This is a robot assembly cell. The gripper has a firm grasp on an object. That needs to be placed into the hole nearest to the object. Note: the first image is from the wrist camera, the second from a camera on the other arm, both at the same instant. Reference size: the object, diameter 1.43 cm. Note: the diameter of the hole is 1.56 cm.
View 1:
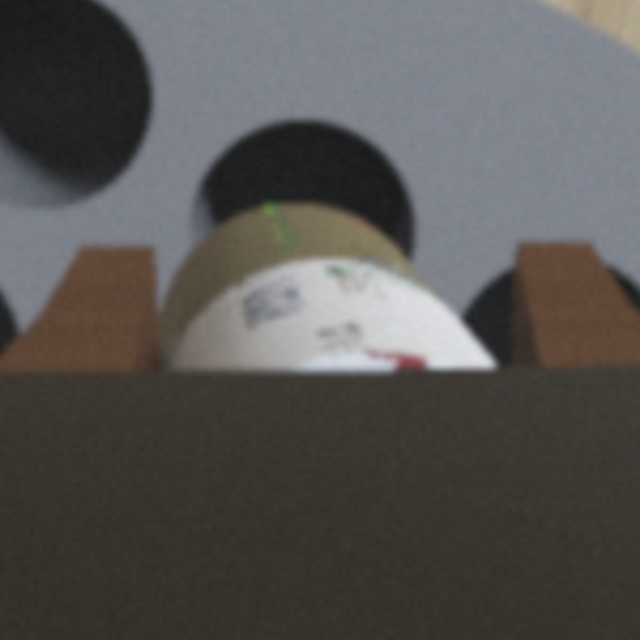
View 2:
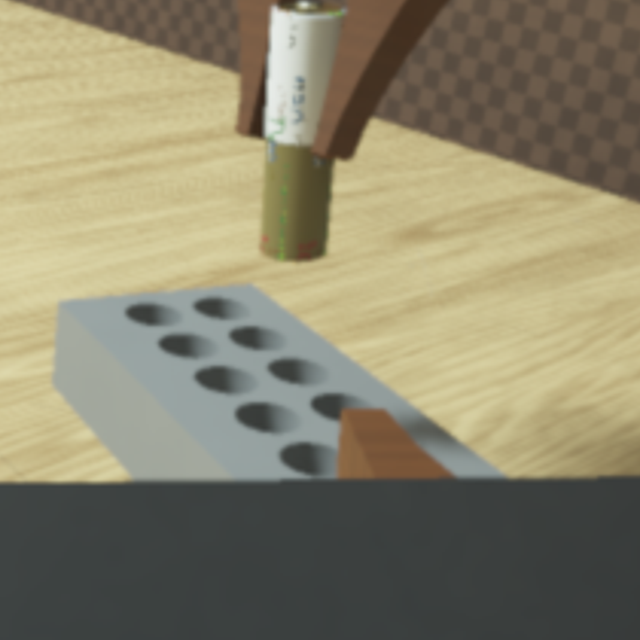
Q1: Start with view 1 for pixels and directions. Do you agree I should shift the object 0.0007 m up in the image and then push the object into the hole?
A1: Not yet. That move goes the wrong way. Swing the object's rear end 4 degrees left and 3 degrees down in the image, pivoting on its tip. Shift the object 0.0007 m down in the image. Then push it straight in.

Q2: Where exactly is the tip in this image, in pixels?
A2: (294, 340)

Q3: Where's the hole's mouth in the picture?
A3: (302, 231)

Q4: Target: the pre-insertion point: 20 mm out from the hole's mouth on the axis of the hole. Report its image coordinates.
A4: (298, 285)

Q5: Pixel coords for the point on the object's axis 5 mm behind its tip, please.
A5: (299, 355)

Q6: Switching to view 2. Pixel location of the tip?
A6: (293, 252)

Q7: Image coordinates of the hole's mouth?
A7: (268, 417)

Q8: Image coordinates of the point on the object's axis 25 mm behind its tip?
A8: (301, 135)

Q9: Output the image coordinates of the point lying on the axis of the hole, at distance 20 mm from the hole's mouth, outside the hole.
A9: (281, 336)

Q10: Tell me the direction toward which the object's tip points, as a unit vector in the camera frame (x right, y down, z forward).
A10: [0.01, 0.88, 0.48]

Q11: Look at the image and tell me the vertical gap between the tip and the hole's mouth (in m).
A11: 0.0398

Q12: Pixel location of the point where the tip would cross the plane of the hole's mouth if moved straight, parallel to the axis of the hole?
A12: (266, 418)

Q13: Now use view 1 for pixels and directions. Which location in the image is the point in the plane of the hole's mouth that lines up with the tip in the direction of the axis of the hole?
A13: (302, 221)
